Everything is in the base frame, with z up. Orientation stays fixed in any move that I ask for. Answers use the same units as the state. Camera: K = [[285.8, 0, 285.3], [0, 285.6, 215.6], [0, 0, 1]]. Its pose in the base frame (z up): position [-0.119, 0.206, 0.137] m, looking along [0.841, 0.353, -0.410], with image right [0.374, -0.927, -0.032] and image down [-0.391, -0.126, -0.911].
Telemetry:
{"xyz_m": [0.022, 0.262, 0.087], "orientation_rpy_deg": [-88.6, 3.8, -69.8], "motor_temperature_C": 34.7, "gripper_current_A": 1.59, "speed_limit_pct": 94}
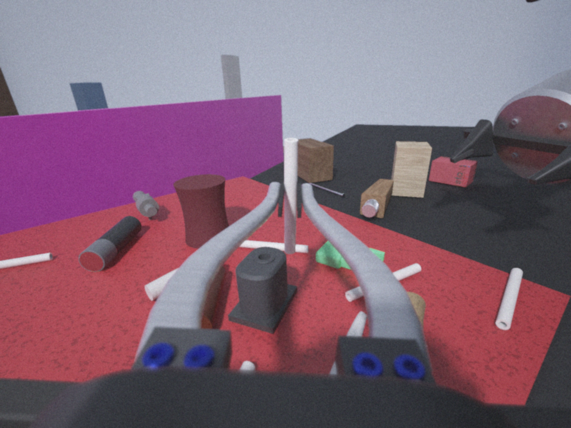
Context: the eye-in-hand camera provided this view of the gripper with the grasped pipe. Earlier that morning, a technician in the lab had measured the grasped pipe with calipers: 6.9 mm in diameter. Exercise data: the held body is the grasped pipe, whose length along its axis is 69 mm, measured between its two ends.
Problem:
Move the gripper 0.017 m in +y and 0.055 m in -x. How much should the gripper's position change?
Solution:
[-0.055, 0.017, 0.000]
